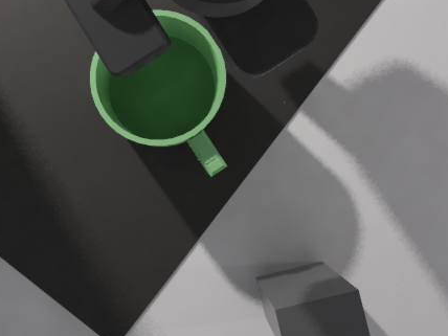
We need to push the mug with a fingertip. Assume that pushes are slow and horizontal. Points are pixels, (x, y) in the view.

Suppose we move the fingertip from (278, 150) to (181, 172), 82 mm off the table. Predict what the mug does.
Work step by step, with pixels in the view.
In the view, it goes mostly left.
The center of mass is at (165, 91). Projected to the push's height, it's at (163, 87).
The push's line passes below the center of mass.
Pushing left, below the center of mass, turns it clockwise.
Answer: It slides, and turns clockwise by about 30° (seen from above).
